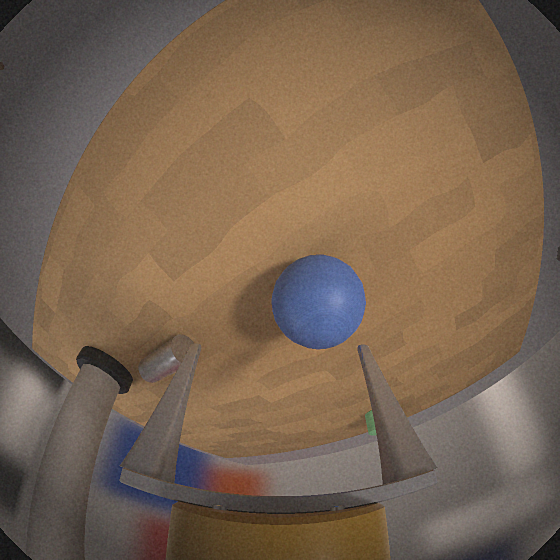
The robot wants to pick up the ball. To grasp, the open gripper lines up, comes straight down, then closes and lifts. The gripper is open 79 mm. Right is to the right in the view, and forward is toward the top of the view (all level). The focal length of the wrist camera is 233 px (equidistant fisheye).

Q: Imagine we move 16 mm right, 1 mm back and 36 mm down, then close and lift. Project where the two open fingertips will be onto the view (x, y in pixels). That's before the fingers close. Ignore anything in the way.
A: (241, 302) and (367, 302)

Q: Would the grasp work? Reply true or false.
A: true

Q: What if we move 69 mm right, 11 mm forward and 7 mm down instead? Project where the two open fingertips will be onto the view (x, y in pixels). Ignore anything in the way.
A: (340, 322) and (460, 315)

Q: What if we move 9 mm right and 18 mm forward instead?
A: (211, 321) and (384, 321)
